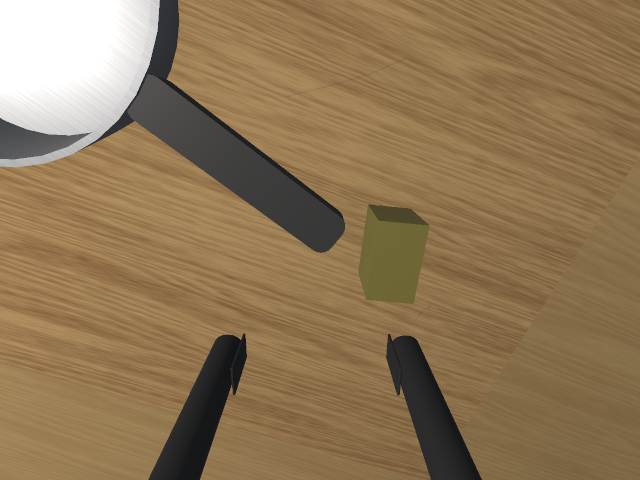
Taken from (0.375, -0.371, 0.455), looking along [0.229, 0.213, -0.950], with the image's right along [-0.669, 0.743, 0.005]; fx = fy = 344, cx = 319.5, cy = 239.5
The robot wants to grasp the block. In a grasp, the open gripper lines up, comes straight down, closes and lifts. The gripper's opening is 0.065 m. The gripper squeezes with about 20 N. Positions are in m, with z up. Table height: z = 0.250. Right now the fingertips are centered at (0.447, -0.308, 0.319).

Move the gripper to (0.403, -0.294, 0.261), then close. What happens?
It's held firmly, and lifts cleanly.
